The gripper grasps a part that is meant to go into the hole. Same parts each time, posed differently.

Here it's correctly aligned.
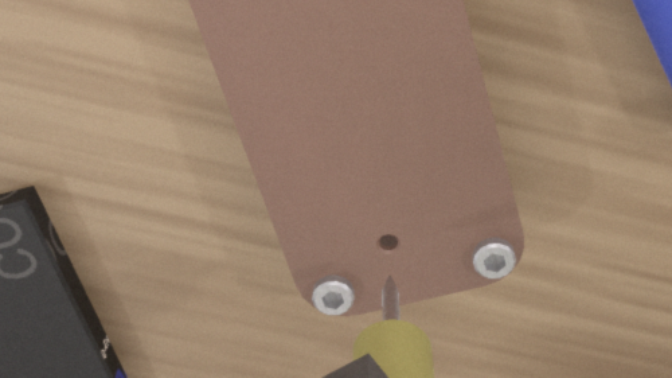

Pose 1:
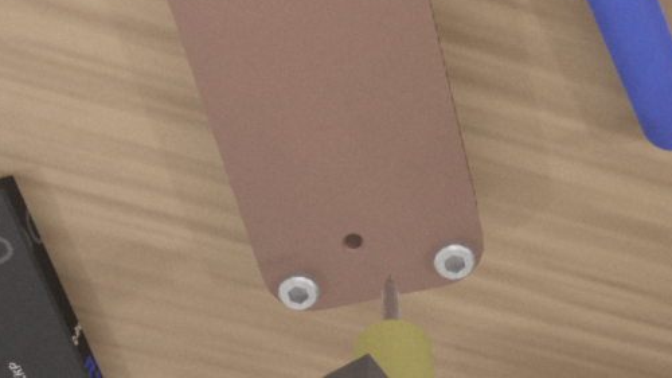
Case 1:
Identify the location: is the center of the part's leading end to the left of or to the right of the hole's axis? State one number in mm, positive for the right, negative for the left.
6
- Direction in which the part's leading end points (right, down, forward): [0.00, -0.39, 0.92]

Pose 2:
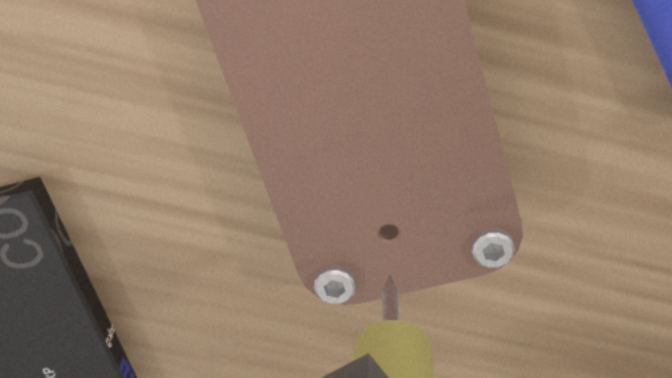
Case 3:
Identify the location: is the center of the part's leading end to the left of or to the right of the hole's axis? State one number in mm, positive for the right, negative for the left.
0
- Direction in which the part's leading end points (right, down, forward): [0.00, -0.39, 0.92]

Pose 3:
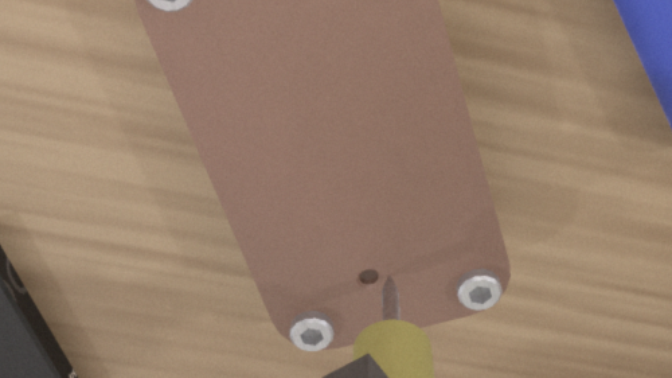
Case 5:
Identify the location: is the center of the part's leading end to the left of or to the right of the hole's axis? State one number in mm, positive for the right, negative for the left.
3
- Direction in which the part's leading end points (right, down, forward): [0.00, -0.39, 0.92]
